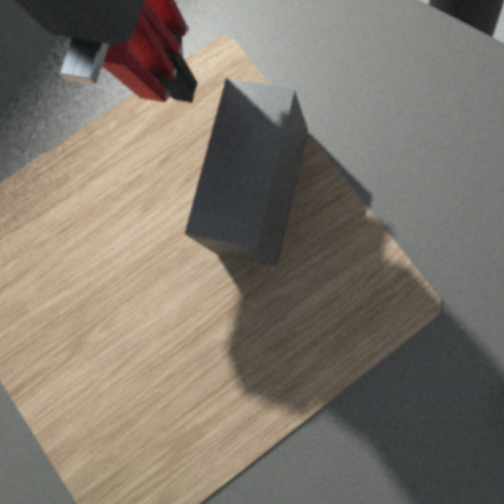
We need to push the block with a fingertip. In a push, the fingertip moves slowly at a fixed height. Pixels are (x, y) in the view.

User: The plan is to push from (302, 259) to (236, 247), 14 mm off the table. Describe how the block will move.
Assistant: It slides, and turns clockwise by about 35° (seen from above).

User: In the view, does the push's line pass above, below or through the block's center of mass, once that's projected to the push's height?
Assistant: Below it

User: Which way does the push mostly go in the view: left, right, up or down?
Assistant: left
